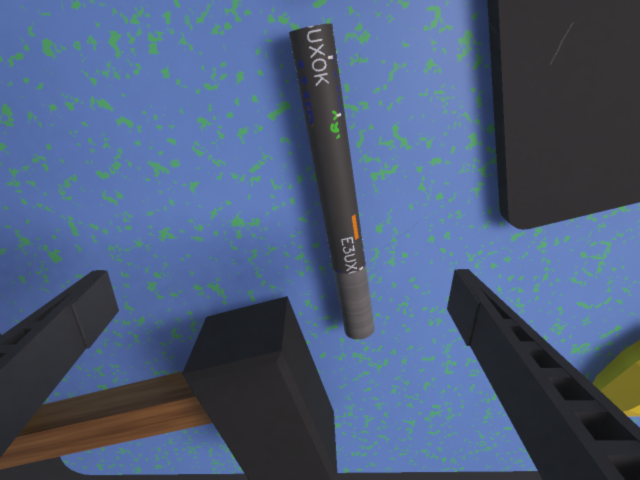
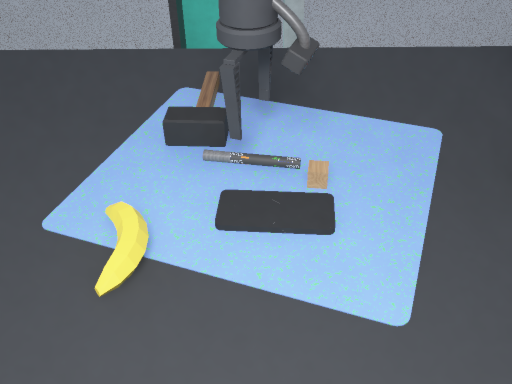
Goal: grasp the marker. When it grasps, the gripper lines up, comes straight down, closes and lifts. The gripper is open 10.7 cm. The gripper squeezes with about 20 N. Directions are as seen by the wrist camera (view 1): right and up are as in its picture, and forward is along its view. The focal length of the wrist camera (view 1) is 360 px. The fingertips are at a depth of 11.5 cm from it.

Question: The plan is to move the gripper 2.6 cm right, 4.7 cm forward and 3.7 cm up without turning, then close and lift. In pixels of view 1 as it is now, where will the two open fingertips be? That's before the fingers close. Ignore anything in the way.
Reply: (232, 192) and (470, 192)

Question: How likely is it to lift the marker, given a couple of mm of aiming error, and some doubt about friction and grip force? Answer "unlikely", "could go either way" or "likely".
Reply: likely

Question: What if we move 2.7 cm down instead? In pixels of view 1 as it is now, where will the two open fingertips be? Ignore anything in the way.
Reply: (113, 376) and (450, 373)

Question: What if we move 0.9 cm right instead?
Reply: (141, 291) and (477, 289)

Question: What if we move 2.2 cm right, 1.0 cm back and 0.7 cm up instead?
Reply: (169, 271) and (536, 270)

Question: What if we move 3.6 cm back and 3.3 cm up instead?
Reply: (20, 163) and (508, 164)
